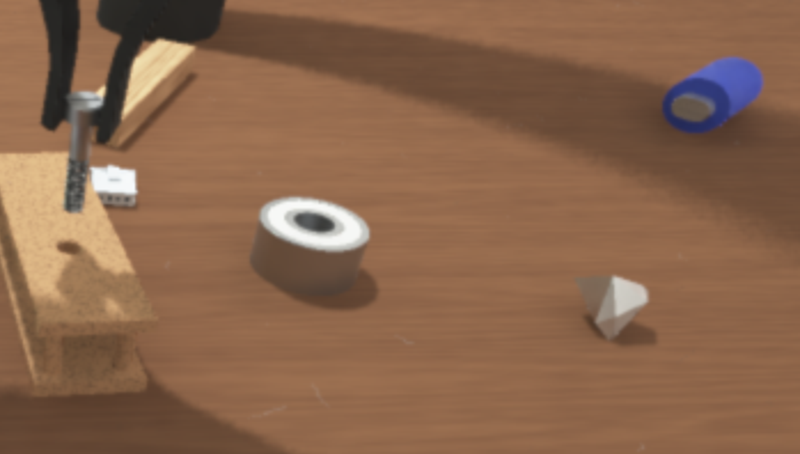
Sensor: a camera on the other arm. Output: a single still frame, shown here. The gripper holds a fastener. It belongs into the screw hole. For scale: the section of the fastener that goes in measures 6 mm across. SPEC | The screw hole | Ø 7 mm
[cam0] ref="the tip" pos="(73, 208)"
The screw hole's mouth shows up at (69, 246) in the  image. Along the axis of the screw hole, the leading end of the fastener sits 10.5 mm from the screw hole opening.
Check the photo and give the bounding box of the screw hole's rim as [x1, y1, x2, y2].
[57, 240, 82, 253]
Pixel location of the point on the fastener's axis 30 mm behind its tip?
(84, 109)
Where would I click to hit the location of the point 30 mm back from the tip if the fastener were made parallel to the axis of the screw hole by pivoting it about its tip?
(84, 107)
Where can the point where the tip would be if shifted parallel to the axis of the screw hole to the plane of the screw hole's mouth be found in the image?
(69, 241)
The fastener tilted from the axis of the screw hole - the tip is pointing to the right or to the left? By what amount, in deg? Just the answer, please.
0 deg
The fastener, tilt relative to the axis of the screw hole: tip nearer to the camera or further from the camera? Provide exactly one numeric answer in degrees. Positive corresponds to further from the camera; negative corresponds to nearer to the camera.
2
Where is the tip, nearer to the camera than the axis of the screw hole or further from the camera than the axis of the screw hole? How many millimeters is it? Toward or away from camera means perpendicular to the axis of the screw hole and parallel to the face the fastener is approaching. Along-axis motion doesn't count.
Further, 3.1 mm
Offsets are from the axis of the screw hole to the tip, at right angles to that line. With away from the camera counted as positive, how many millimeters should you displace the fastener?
-3.1 mm
